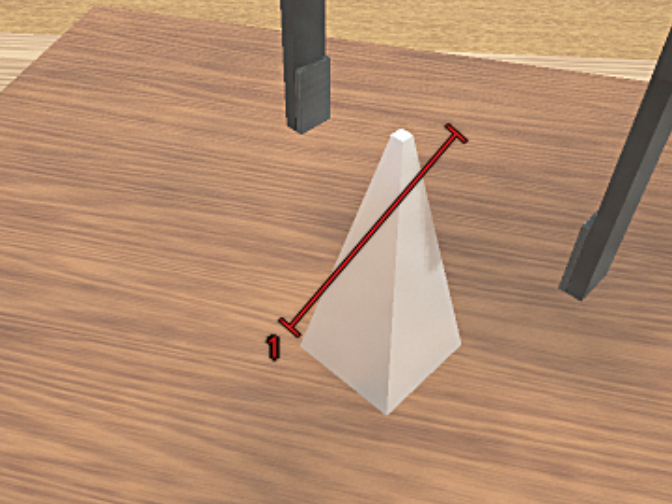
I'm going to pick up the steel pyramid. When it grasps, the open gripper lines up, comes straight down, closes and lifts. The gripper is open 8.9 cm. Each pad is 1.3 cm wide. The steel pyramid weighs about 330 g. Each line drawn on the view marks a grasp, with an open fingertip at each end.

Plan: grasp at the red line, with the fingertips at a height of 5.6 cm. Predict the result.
It's held firmly, and lifts cleanly.
